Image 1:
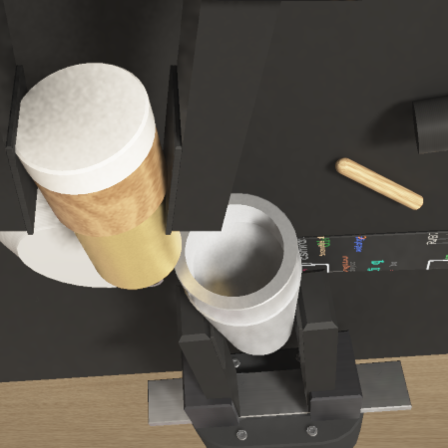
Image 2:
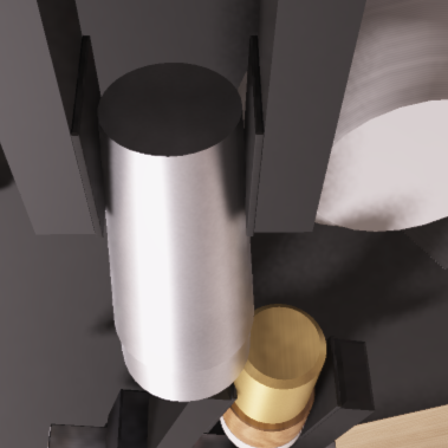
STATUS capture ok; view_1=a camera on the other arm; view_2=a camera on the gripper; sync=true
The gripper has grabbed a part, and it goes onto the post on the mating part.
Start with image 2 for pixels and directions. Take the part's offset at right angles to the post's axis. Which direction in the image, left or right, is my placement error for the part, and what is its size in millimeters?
Left, 26.1 mm

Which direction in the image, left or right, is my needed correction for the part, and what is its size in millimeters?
Right, 26.1 mm

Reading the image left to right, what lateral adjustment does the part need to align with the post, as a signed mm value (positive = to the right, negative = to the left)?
+26.1 mm

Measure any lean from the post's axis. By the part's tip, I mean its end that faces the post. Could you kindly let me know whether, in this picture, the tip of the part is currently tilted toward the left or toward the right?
The tip is tilted toward the right.

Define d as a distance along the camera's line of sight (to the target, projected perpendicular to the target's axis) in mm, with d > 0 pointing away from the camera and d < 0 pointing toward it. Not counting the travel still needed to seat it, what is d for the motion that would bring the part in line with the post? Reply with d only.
6.0

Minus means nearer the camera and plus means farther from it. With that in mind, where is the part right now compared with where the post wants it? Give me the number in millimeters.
-6.0 mm

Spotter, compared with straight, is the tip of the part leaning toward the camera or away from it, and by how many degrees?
Toward the camera, 8°

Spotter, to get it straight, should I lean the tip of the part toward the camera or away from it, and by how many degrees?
Away from the camera, 8°
